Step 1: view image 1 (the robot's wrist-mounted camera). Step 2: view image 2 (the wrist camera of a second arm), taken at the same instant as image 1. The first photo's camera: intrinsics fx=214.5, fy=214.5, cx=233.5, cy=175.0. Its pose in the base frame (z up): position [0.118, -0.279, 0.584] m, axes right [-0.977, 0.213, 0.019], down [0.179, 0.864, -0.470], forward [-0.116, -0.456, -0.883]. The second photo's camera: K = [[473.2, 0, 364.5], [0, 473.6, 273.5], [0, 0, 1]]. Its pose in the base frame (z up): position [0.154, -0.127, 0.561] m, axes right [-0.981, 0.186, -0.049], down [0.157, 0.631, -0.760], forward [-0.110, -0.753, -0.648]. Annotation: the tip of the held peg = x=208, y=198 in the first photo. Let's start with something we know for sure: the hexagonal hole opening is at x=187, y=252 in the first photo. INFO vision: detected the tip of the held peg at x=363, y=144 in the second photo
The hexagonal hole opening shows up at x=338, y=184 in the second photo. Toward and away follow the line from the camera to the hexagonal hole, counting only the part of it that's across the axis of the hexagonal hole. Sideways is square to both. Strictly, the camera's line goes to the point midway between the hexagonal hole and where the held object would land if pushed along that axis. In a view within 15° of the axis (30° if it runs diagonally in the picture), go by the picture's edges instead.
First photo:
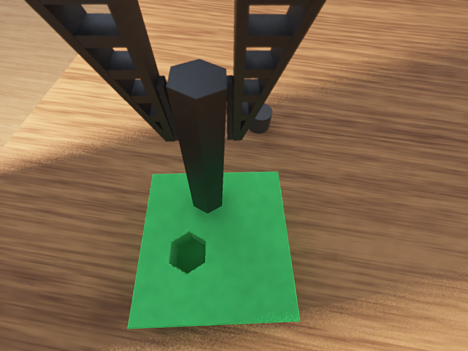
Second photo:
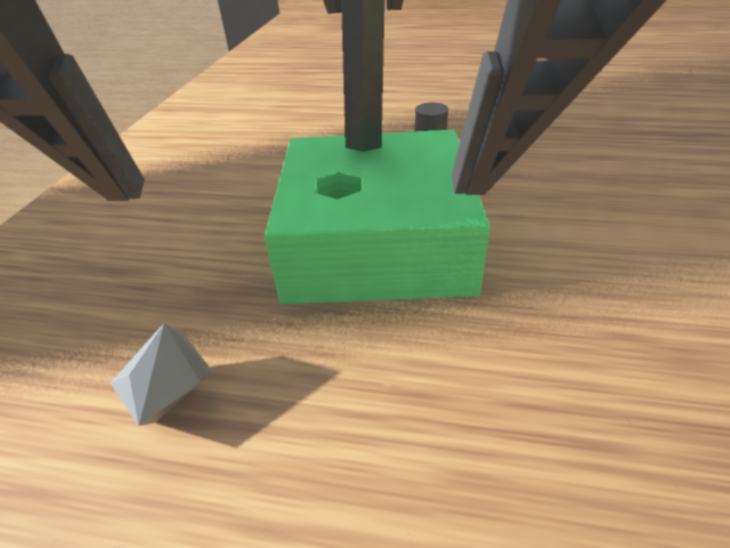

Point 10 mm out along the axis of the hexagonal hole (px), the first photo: x=184, y=248
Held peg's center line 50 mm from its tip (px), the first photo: x=203, y=142
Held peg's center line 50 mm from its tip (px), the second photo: x=363, y=21
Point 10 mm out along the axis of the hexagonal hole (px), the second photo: x=336, y=162
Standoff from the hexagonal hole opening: 3.8 mm
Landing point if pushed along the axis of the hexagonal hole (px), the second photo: x=363, y=151
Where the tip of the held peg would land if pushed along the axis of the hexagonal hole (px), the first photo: x=208, y=200
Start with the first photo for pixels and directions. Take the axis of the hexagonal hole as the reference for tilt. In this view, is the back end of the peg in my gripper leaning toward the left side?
No
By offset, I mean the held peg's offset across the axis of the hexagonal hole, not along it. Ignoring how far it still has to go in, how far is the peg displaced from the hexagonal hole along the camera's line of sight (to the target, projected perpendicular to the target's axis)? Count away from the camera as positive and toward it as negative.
+21.4 mm
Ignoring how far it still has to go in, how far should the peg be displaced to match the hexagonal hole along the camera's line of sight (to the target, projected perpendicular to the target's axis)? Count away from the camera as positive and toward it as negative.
-21.4 mm
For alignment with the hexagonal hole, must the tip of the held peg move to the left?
Yes
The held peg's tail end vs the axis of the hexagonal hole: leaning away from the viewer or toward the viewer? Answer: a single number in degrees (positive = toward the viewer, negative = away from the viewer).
-3
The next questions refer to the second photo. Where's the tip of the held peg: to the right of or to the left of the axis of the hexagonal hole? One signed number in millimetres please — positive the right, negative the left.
12.1
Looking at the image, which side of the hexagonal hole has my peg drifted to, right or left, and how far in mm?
Right, 12.1 mm
